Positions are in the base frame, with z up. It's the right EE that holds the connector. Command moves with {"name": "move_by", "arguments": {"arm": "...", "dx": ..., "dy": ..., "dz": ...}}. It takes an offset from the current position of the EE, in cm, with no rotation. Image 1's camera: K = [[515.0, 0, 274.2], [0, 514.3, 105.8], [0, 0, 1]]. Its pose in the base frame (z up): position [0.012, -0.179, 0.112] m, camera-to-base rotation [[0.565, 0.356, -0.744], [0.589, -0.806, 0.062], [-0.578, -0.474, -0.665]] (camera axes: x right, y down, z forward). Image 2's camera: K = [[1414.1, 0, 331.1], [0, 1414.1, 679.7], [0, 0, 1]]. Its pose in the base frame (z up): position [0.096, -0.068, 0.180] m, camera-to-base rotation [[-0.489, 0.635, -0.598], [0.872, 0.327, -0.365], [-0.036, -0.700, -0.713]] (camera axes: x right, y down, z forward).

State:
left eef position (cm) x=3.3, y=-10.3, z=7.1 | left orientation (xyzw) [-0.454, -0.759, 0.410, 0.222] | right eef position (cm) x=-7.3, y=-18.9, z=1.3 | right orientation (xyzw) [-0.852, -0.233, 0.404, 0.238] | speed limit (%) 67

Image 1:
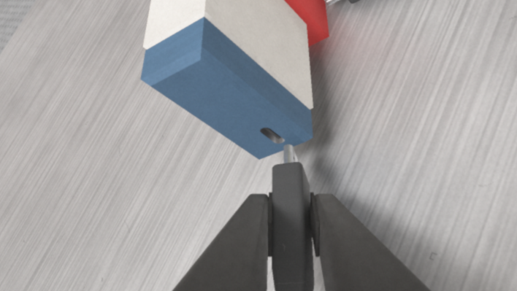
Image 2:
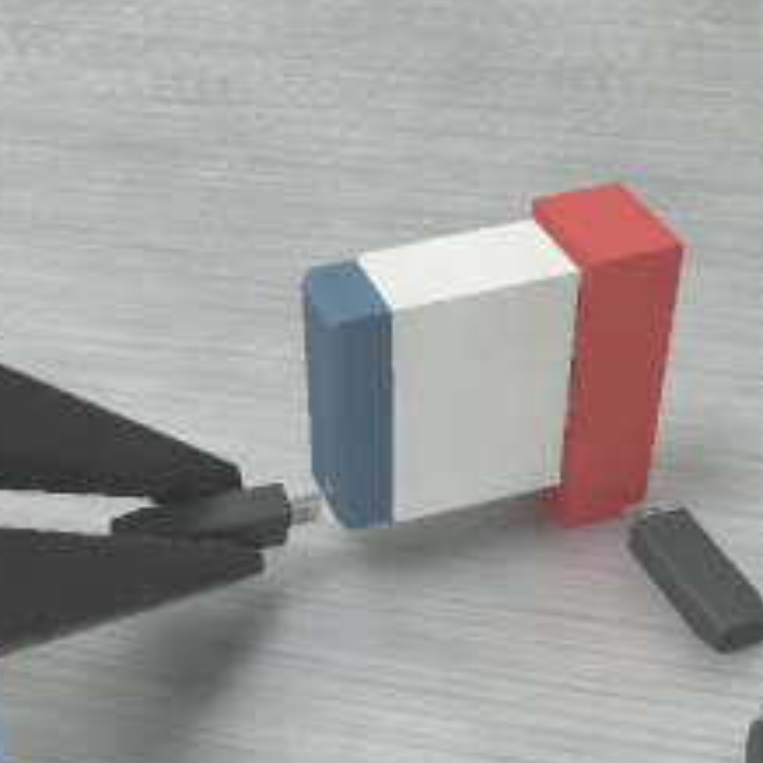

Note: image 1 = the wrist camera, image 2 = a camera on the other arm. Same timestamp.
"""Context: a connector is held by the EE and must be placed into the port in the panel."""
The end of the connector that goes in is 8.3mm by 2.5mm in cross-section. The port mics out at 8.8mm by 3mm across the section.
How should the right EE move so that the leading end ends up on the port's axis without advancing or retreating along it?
{"name": "move_by", "arguments": {"arm": "right", "dx": -0.1, "dy": -0.1, "dz": 0.7}}
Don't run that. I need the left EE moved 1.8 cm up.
{"name": "move_by", "arguments": {"arm": "left", "dx": 0.0, "dy": 0.0, "dz": 1.8}}
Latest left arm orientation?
[-0.454, -0.759, 0.410, 0.222]
